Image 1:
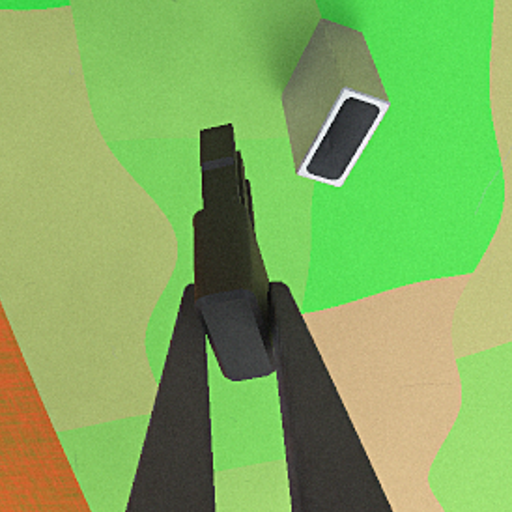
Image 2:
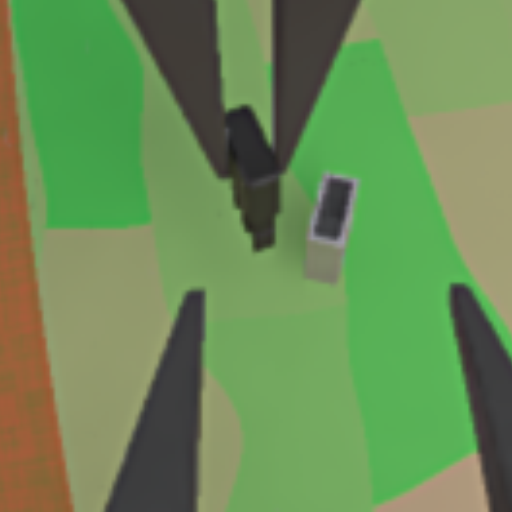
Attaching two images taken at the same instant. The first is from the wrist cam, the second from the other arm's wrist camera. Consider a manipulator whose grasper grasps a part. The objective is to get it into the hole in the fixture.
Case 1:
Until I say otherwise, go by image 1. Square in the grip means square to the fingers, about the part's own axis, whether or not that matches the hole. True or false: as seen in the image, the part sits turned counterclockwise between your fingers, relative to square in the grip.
True

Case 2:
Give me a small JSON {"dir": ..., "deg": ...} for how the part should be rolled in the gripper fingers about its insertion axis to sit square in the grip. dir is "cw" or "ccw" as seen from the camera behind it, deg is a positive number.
{"dir": "cw", "deg": 16}

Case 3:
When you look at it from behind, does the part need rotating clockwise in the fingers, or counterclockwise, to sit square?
clockwise

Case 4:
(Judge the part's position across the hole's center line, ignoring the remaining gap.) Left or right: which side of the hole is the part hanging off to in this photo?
left

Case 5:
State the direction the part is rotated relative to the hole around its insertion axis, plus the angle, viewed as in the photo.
counterclockwise, 36°

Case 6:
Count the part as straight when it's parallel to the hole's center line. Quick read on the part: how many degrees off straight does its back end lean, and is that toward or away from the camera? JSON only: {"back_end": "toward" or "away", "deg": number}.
{"back_end": "away", "deg": 2}
